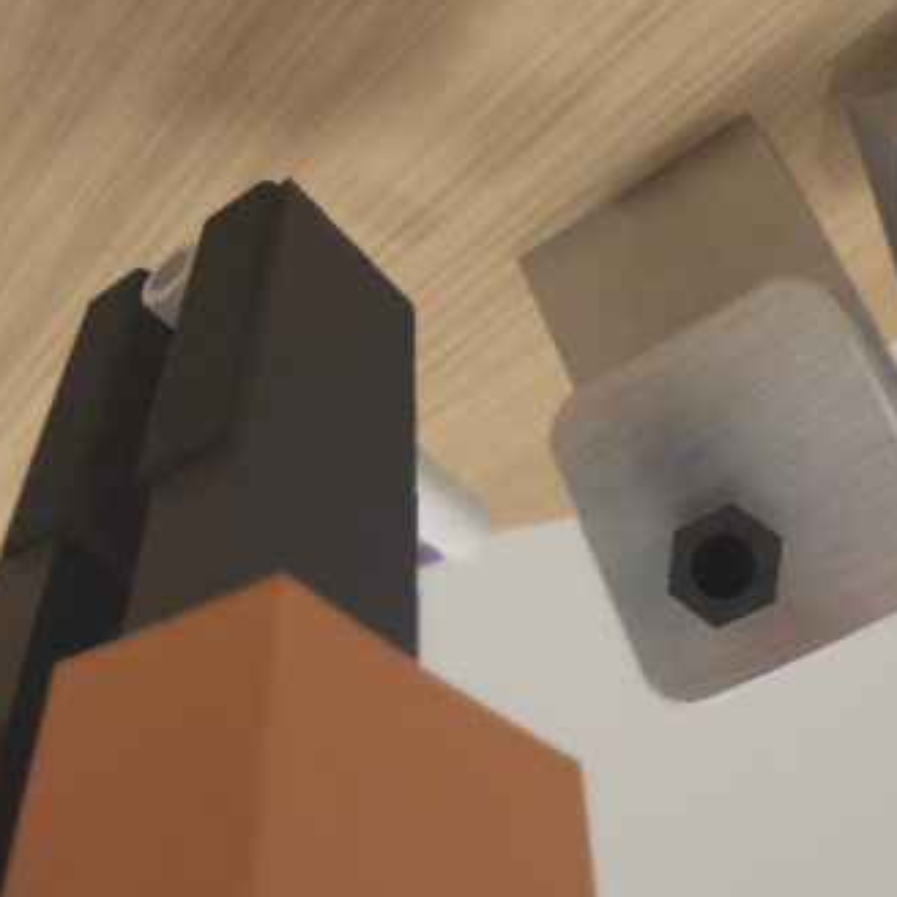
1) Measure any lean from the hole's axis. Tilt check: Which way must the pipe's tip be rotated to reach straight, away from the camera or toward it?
The tip must be rotated 8° away from the camera.

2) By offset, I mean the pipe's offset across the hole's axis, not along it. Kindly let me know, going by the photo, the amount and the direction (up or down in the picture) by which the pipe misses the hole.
Up, 10.4 mm

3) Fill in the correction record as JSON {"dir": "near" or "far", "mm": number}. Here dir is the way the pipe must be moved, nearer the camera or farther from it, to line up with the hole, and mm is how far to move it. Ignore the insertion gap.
{"dir": "near", "mm": 27.8}

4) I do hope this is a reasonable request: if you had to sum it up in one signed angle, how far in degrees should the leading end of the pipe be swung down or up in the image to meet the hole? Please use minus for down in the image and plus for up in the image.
+31°
